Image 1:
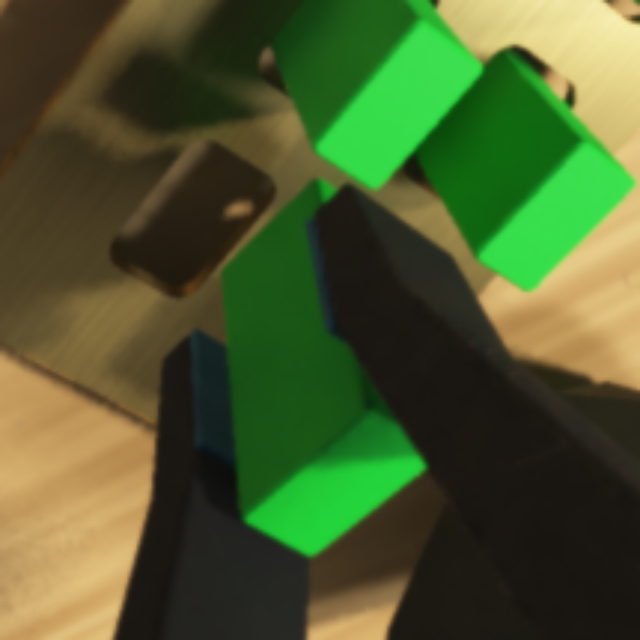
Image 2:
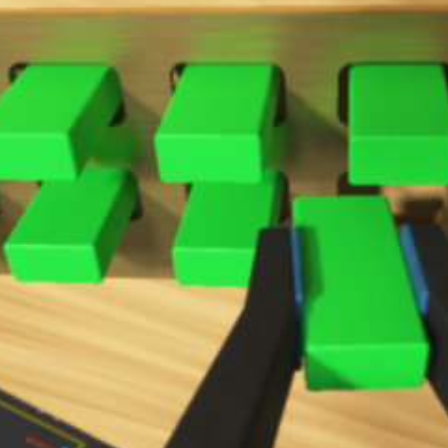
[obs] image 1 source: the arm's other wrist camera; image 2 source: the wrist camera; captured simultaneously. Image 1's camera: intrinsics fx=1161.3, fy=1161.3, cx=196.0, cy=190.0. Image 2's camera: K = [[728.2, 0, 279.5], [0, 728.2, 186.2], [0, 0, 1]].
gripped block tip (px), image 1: (295, 243)
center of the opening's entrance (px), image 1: (192, 222)
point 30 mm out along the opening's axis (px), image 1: (223, 391)
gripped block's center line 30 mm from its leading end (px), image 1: (335, 469)
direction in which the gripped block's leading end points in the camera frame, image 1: [-0.03, -0.55, 0.83]
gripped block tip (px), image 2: (339, 215)
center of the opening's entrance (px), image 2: (390, 199)
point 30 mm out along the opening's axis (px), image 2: (399, 321)
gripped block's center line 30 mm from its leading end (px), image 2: (364, 357)
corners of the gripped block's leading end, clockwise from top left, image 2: (293, 196), (388, 194), (384, 234), (292, 236)
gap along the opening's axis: 12.0 mm
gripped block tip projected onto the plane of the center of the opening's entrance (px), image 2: (340, 174)
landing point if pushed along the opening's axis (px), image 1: (276, 187)
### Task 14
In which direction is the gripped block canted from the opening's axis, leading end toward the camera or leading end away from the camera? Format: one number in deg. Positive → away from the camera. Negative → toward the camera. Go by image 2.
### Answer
0
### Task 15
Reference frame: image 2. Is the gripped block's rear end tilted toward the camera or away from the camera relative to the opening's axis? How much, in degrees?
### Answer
0 degrees
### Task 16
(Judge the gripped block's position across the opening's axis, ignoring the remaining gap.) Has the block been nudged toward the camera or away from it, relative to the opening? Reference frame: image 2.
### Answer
Toward it
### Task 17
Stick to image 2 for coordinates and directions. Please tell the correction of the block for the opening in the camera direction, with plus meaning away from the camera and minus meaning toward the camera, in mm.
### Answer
+5.5 mm
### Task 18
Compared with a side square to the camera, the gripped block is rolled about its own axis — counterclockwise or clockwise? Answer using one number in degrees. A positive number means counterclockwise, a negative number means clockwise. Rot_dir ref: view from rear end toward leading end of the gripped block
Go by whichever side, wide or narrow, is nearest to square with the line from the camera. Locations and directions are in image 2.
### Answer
-10
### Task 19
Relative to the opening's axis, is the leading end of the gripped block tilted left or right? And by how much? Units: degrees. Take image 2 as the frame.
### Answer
left, 6 degrees
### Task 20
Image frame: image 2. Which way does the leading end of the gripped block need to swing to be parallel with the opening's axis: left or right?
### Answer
right
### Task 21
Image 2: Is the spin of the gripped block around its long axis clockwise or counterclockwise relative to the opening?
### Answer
clockwise
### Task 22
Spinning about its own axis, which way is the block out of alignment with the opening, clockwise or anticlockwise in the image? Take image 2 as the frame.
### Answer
It's out clockwise.
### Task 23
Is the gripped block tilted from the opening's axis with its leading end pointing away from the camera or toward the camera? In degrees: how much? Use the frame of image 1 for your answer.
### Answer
toward, 5 degrees
